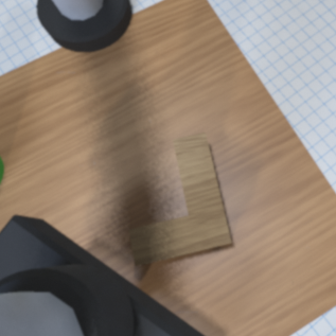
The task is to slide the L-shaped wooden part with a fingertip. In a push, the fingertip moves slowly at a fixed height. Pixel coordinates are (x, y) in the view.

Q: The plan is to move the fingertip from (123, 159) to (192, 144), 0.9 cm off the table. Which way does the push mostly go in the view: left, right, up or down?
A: right

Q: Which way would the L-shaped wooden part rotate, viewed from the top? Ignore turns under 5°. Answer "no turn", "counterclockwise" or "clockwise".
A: clockwise
